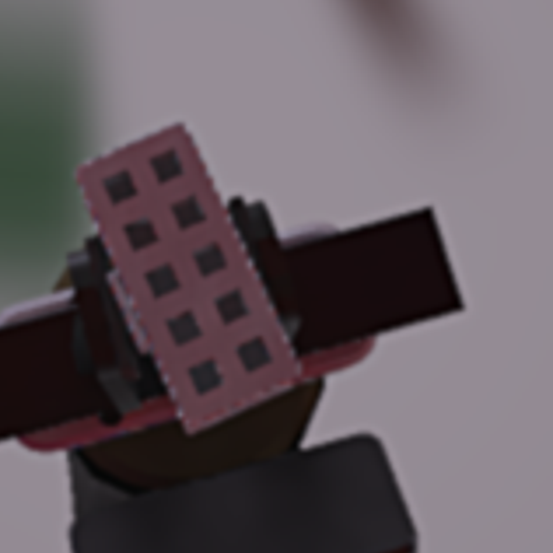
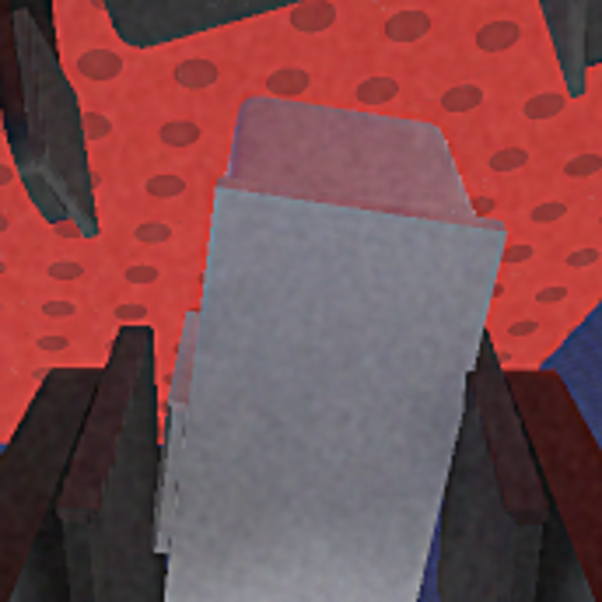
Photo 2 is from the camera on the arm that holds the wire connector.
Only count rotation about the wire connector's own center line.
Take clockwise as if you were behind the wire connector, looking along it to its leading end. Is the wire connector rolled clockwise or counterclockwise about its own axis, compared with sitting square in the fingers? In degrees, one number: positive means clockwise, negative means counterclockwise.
9
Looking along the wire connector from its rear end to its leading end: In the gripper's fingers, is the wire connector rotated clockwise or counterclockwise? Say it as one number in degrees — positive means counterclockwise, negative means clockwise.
-9
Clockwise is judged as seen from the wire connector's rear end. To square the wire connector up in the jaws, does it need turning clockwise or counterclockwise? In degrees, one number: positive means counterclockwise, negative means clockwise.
9
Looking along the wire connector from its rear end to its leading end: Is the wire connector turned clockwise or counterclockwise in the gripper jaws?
clockwise
